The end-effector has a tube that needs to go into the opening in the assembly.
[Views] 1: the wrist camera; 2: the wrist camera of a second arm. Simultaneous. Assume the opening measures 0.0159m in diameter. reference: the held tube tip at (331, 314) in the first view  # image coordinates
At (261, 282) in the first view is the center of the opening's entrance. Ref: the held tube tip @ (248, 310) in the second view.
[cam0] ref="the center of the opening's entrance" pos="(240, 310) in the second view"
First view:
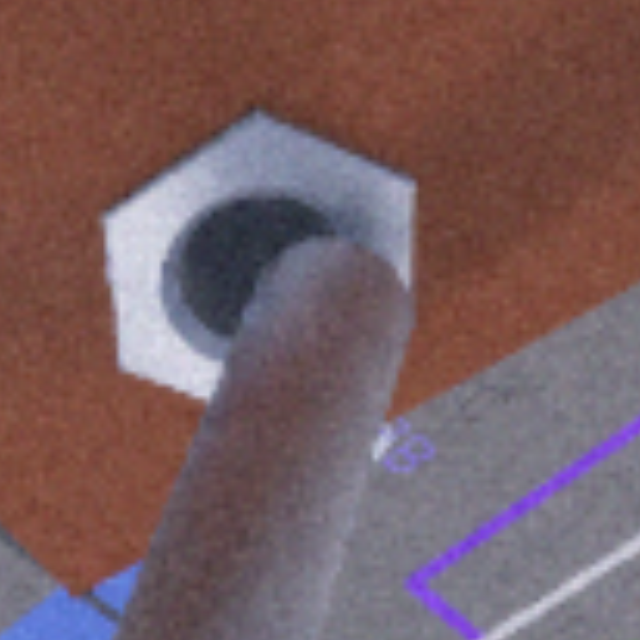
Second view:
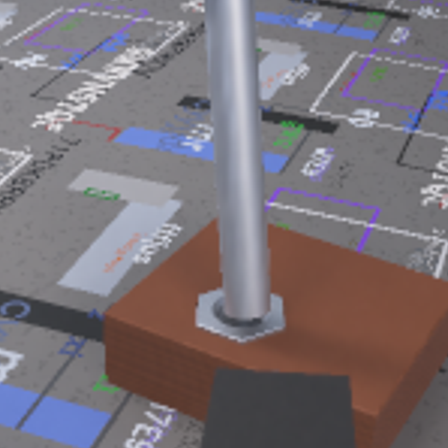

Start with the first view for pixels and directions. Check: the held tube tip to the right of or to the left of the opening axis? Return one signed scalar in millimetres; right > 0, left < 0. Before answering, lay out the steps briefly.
Leading end at (331, 314), opening at (261, 282)
Gap along the axis ≈ 4.4 mm
Pushed straight in, it lands at (328, 287)
Its miss has a component of 66.3 px right
Scale that way ≈ 10.59 px/mm
Offset = 66.3 / 10.59 = 6.3 mm
So: +6.3
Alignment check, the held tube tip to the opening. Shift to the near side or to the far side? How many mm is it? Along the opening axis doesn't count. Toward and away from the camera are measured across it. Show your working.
The first view: leading end at (331, 314), opening at (261, 282)
The second view: leading end at (248, 310), opening at (240, 310)
Let g be the gap along the axis, d the offset away from the first view's camera, and s the offset to the right in the first view
s ≈ 6.3 mm
In the first view it looks 3.6 mm out along the axis: 0.54 g + 0.84 d - 0.03 s = 3.6
In the second view it looks 0.1 mm out along the axis: 0.82 g - 0.34 d - 0.46 s = 0.1
Solving: g = 4.4 mm, d = 1.7 mm
So: near side, 1.7 mm
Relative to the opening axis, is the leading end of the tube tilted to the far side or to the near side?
far side
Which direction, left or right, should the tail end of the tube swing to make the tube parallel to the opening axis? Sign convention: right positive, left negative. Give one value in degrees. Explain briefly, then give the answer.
Leading end at (331, 314)
30 mm back along its center line: (261, 510)
If it were straight, that would be at (355, 521)
The difference has a component of 92.6 px left
At about 11.96 px/mm, that's 92.6 / 11.96 = 7.7 mm
Its tail end leans asin(7.7 / 30) = 15° that way, so its leading end points right
So: +15
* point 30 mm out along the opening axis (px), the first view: (276, 482)
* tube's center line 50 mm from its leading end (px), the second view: (238, 159)
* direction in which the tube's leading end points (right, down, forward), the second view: [0.04, 0.92, 0.38]
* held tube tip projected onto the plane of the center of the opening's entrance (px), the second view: (247, 321)
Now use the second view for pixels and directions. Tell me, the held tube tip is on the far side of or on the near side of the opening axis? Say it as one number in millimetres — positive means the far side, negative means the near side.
-6.0
